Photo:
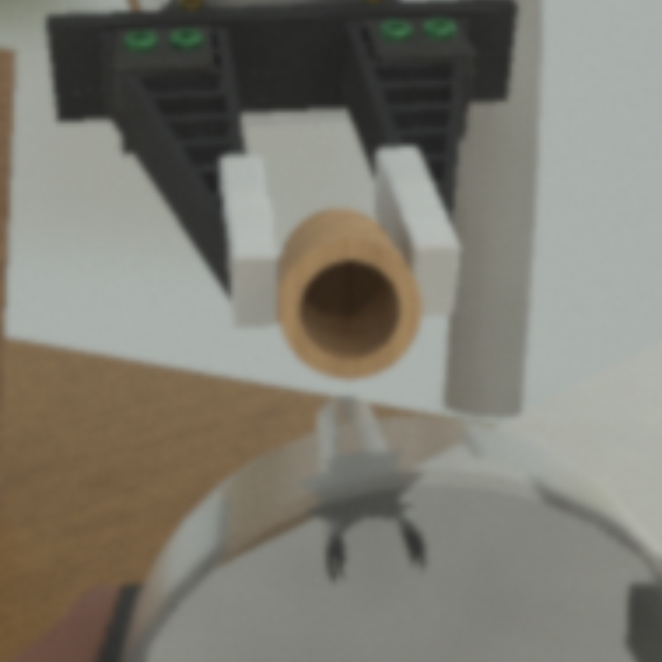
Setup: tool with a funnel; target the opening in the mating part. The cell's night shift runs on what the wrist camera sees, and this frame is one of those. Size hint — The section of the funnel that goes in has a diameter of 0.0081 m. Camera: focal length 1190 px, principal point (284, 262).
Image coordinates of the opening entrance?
(350, 309)
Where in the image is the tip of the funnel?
(345, 423)
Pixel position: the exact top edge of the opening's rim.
(350, 259)
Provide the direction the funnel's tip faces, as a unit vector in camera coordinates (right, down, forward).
[-0.01, -0.15, 0.99]
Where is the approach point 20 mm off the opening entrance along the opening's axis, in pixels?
(360, 347)
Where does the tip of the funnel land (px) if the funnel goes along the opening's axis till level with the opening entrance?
(340, 396)
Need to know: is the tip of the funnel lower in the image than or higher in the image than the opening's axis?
lower
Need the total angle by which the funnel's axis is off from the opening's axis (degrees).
1 deg
